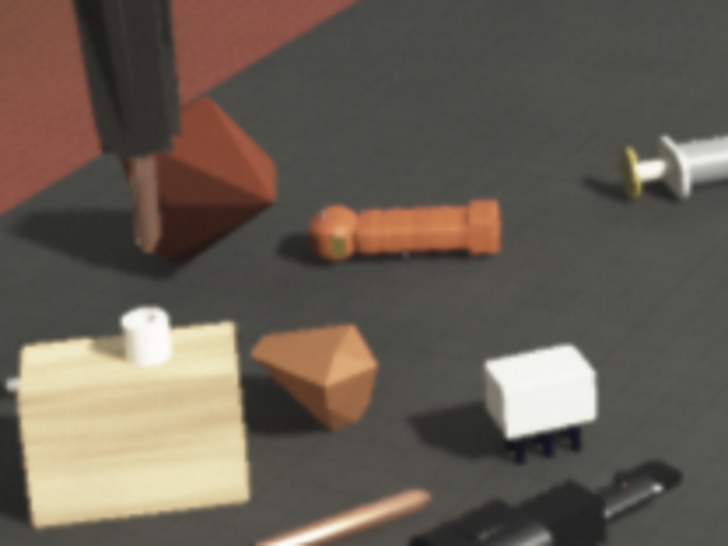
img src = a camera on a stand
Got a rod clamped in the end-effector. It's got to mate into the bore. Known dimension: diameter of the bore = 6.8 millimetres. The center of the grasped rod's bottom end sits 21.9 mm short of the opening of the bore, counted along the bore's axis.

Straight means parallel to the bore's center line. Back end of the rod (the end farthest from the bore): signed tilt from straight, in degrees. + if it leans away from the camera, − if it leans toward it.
8°
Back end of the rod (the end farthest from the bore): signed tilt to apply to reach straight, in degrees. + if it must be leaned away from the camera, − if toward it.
-8°
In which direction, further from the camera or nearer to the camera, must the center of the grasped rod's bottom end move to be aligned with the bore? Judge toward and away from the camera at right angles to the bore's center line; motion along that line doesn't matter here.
further
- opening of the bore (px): x=144, y=318
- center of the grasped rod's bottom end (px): x=148, y=250
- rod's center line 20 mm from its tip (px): x=143, y=175
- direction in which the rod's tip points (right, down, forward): [0.04, 0.99, 0.13]
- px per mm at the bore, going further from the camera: 1.6
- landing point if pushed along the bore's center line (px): x=156, y=327
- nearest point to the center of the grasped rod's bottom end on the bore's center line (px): x=135, y=242
